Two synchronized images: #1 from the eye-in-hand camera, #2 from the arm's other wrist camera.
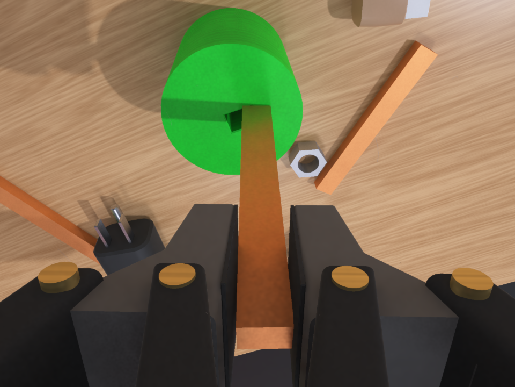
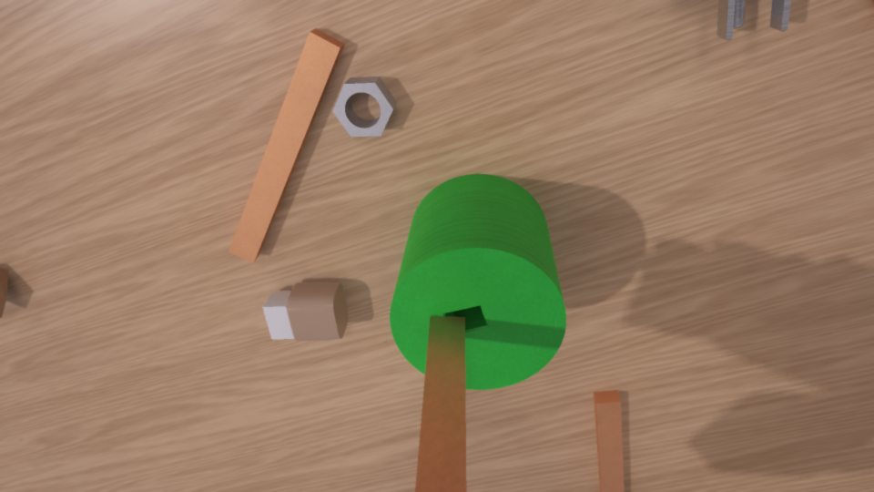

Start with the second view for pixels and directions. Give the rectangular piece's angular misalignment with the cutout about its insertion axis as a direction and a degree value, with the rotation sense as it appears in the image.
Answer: clockwise 19 deg
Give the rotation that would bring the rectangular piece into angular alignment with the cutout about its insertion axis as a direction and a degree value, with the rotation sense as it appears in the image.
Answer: anticlockwise 19 deg
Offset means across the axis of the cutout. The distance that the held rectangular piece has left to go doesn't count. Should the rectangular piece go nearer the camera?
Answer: Yes
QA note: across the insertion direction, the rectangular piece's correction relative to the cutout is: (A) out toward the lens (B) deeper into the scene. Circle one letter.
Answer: A
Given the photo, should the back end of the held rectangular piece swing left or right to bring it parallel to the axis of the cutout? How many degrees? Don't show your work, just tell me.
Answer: 2 degrees left
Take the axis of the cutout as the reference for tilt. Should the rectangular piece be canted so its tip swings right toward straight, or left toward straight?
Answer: Right
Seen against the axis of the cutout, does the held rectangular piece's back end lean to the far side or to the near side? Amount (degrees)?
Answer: 1 degree to the near side
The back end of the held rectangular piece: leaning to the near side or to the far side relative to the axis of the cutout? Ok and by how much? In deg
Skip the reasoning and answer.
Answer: 1 degree to the near side
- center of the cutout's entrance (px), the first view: (241, 119)
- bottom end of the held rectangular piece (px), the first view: (256, 114)
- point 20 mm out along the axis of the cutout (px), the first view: (242, 149)
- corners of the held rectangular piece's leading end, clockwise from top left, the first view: (242, 105), (270, 105), (270, 122), (242, 123)
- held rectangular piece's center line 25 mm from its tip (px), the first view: (257, 153)
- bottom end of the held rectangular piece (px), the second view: (447, 326)
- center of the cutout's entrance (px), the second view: (466, 320)
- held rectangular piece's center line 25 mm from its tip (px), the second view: (444, 390)
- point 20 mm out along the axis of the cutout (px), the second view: (463, 370)
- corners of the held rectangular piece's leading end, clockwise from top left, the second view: (430, 316), (465, 317), (464, 336), (429, 334)
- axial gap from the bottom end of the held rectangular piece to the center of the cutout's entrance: 0 mm
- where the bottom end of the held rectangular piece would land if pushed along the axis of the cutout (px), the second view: (447, 325)
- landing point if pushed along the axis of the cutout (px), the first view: (256, 113)
